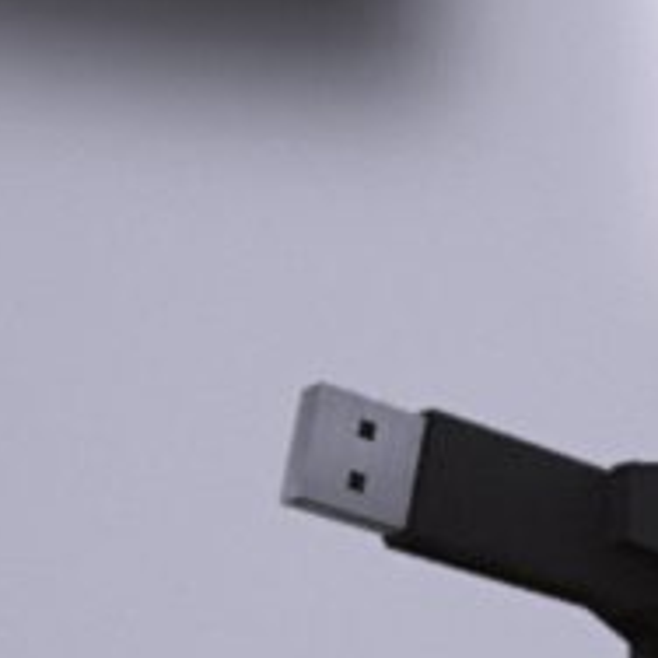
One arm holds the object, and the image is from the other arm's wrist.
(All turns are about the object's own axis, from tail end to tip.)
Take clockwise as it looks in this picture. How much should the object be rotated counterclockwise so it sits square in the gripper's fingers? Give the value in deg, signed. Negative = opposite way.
7
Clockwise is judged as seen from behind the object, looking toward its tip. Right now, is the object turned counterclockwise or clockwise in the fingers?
Counterclockwise
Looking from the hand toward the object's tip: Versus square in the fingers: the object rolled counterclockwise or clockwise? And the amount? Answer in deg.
7° counterclockwise
